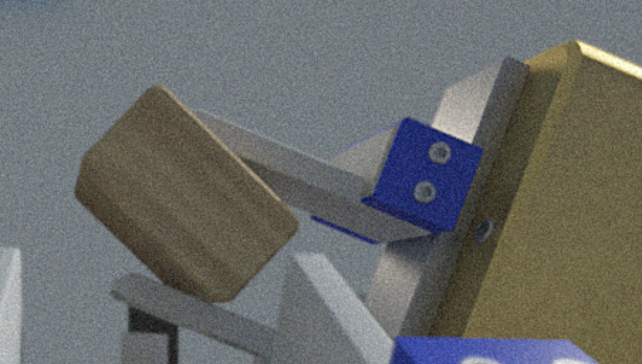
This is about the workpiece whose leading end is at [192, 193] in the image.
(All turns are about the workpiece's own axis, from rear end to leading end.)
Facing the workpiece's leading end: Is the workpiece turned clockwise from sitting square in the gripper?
Yes
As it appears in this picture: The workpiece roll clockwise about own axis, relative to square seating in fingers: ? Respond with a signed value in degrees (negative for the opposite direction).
+22.1
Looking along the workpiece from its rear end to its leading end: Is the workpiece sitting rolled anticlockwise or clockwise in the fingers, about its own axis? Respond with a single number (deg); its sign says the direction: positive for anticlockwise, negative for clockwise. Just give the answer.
+22.1
